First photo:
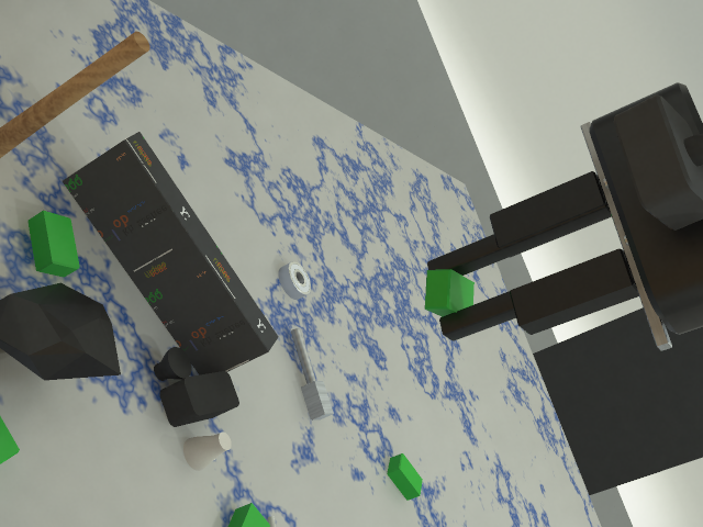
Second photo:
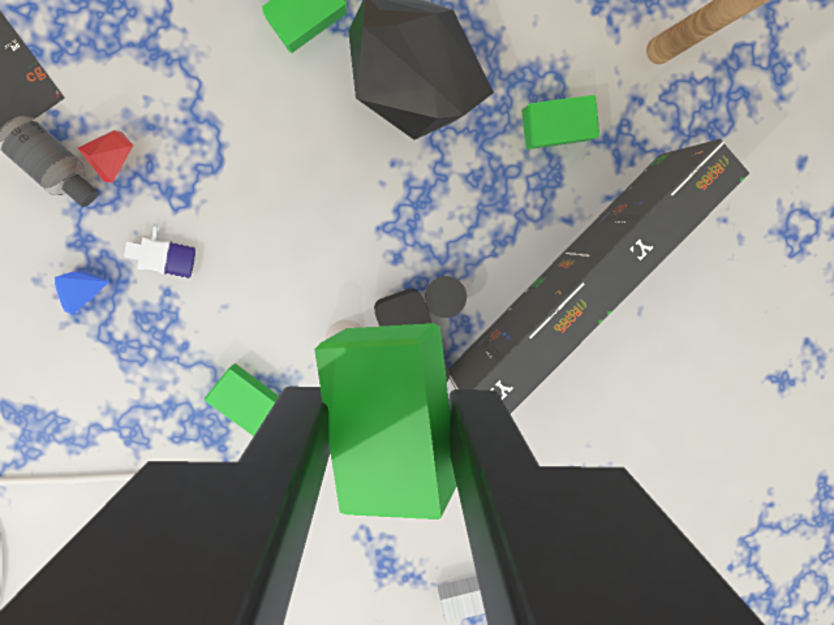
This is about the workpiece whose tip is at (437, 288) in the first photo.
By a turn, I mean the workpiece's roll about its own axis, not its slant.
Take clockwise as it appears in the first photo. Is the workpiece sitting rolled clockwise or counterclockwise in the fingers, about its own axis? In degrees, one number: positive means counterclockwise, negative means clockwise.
-19

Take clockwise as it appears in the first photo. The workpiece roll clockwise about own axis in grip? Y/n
yes

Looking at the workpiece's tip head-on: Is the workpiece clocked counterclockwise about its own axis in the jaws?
no

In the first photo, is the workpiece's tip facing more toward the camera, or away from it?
toward
